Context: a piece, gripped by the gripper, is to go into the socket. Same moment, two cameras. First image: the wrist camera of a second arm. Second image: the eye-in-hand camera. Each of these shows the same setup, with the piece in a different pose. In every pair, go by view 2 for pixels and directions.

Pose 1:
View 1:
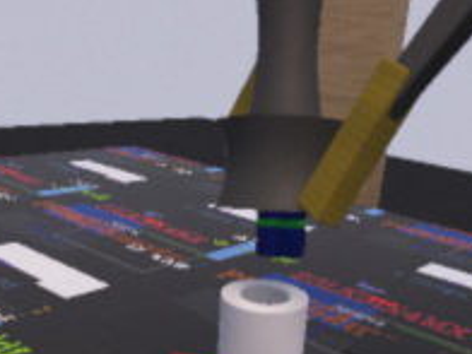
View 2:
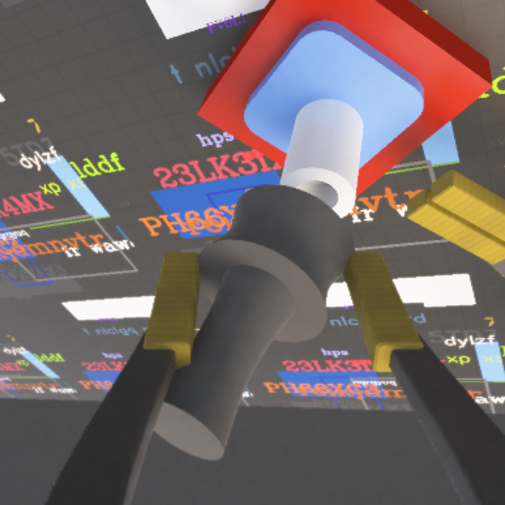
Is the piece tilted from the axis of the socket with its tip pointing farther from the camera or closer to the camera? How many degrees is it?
Farther, 3°
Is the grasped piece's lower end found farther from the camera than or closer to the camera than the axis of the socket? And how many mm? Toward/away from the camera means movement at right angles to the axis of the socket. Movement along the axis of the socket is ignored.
Closer, 4.2 mm
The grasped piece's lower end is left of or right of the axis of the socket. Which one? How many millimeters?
Left, 1.9 mm

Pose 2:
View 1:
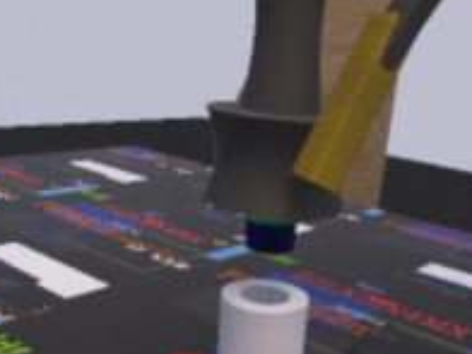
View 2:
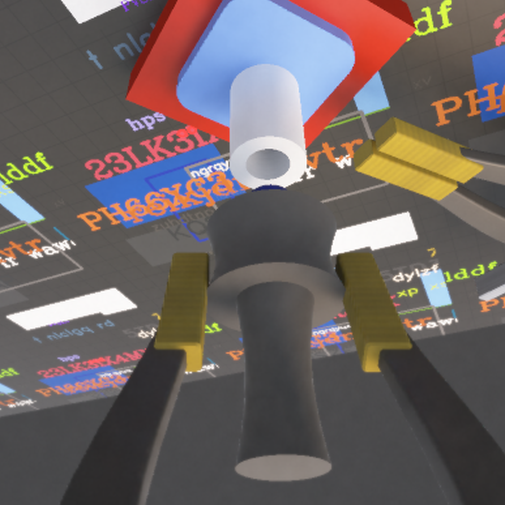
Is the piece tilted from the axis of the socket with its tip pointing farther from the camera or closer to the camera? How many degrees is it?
0°
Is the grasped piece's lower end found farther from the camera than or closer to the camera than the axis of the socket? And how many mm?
0.0 mm
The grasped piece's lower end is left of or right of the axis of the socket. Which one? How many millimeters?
0.0 mm

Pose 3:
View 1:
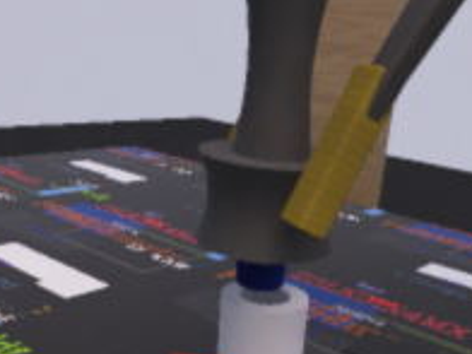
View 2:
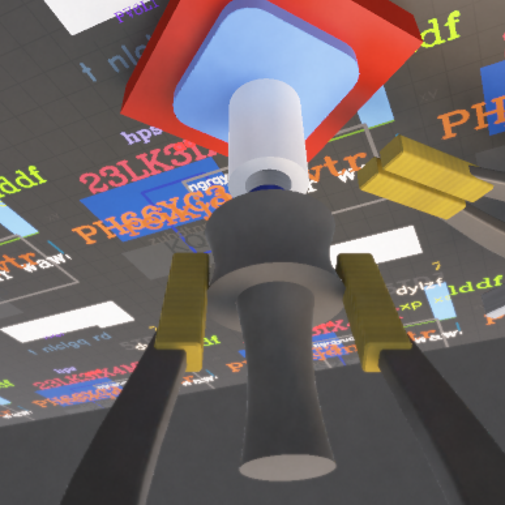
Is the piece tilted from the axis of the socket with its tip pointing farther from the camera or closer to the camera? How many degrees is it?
0°
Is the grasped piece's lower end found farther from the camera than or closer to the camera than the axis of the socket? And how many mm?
Farther, 1.6 mm
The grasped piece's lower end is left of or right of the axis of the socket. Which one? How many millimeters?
Left, 0.5 mm

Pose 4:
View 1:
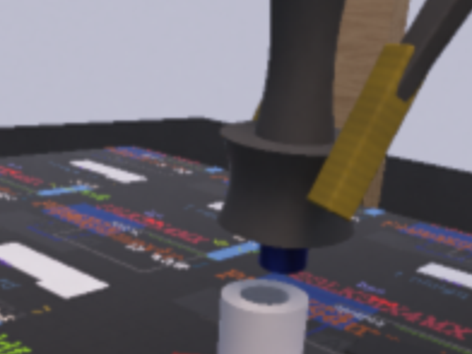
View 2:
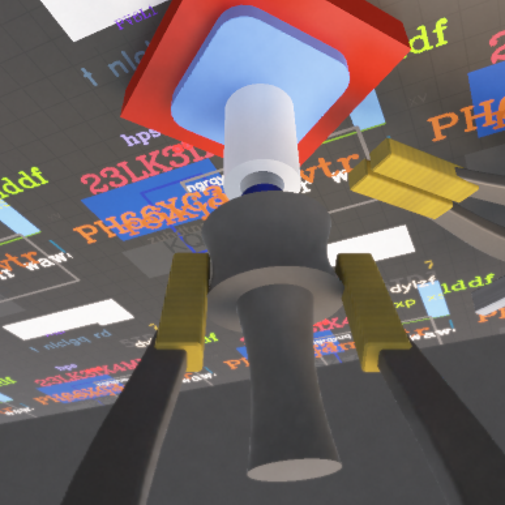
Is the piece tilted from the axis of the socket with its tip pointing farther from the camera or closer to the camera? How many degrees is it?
Closer, 2°
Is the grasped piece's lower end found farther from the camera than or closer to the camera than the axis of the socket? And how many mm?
Closer, 4.3 mm
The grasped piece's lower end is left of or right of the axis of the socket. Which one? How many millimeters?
0.0 mm

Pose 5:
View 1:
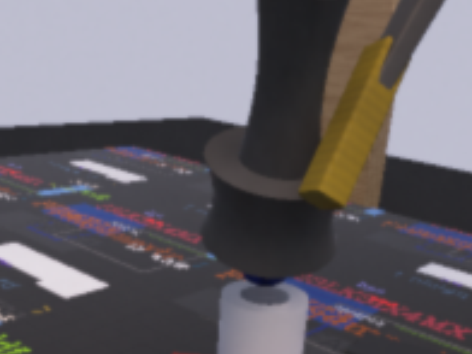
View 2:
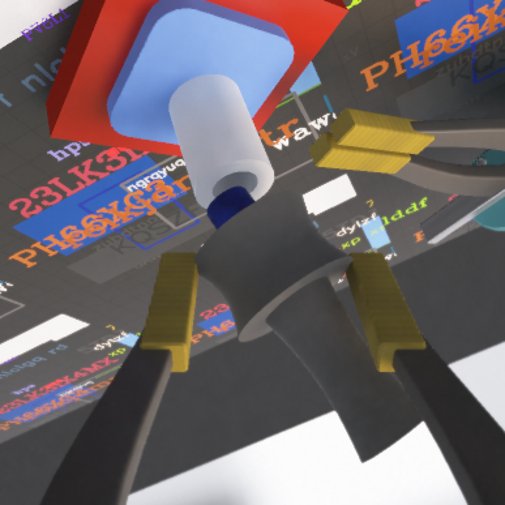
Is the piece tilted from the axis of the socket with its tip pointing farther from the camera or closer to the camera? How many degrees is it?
Closer, 9°
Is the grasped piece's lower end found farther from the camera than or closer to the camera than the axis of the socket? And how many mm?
Closer, 2.0 mm
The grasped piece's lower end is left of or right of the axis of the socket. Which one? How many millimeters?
Left, 3.8 mm

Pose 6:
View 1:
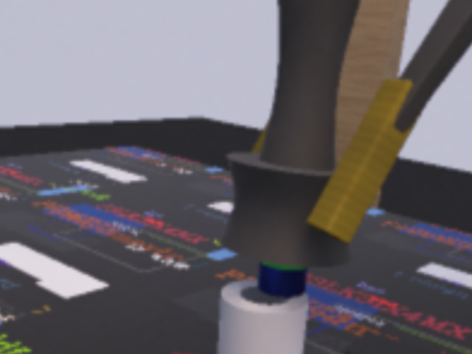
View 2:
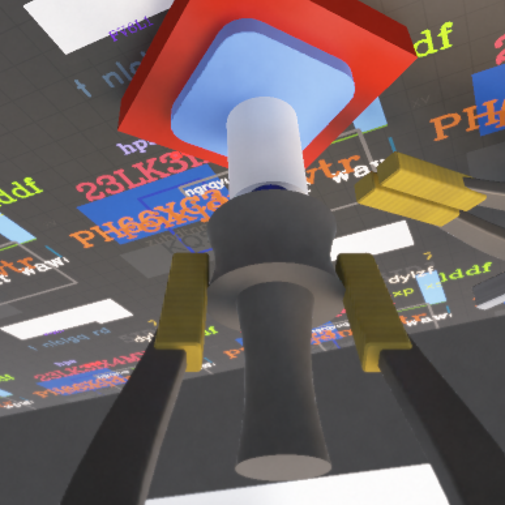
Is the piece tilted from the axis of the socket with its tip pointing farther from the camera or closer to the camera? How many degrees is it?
Farther, 3°
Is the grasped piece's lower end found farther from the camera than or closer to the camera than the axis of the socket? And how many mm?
Closer, 4.6 mm
